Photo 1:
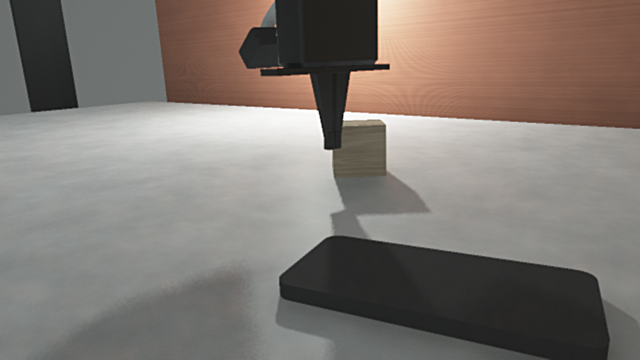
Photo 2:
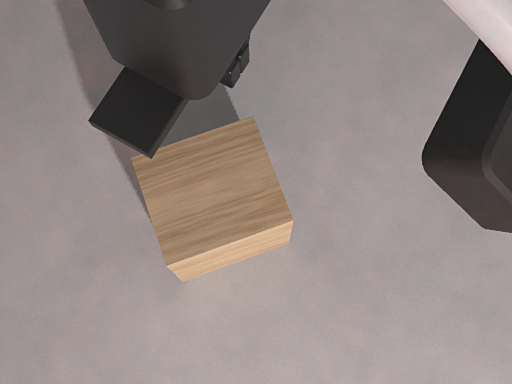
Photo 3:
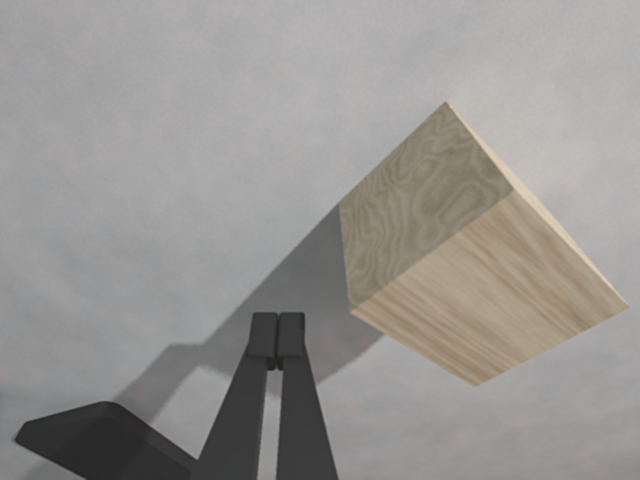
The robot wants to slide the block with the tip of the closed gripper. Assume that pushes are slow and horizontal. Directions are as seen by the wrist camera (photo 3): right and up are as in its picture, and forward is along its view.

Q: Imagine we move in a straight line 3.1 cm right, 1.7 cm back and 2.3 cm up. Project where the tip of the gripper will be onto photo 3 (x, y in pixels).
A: (385, 250)

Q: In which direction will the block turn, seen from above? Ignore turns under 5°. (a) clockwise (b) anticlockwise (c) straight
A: a
